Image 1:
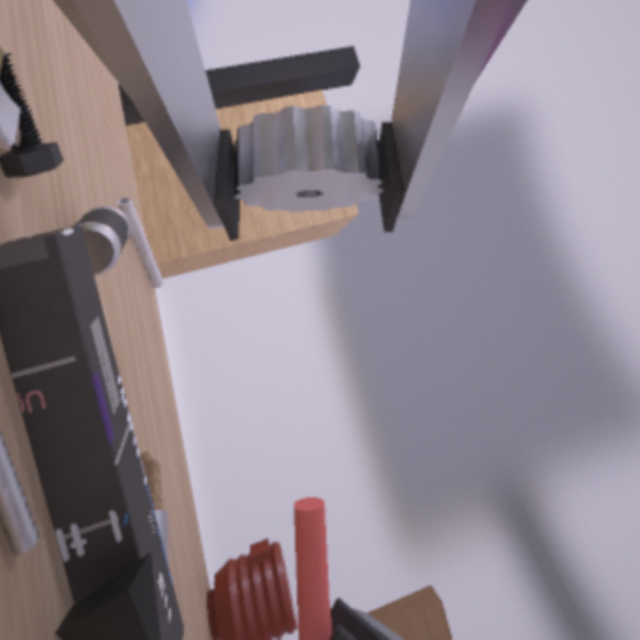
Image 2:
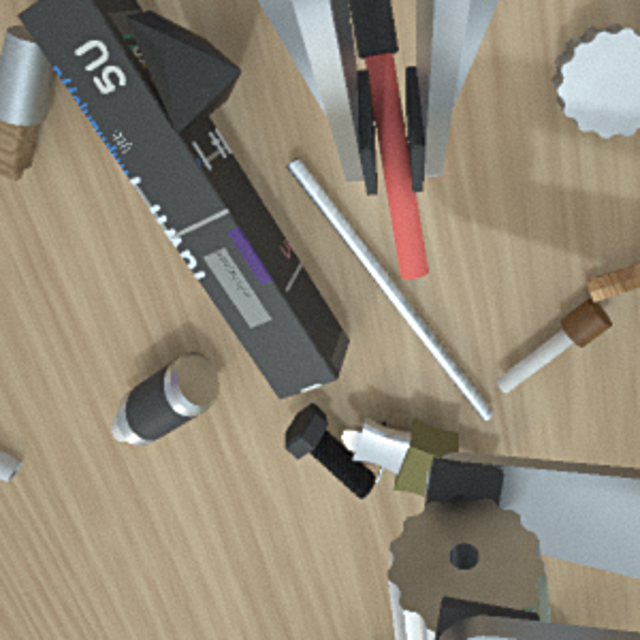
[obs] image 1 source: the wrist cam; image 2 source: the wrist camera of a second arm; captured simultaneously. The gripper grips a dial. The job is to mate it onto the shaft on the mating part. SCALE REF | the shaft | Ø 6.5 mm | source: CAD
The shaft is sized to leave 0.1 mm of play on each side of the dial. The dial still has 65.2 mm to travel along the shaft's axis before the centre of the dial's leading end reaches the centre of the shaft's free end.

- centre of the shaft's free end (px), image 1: (309, 503)
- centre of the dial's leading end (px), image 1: (309, 194)
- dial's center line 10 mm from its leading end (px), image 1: (307, 155)
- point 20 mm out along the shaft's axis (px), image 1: (304, 398)
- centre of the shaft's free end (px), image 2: (414, 273)
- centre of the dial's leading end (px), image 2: (464, 556)
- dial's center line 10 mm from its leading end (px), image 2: (468, 597)
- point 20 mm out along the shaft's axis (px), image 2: (428, 358)
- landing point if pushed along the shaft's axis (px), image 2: (418, 278)
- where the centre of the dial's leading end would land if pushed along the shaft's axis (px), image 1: (325, 504)
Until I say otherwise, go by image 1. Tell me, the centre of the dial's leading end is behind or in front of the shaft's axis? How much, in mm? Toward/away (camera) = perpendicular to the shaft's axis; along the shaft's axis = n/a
1.0 mm in front
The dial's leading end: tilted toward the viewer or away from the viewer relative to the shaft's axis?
toward
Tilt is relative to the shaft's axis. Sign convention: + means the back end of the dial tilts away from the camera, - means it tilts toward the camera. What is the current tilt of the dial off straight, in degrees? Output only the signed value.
+3
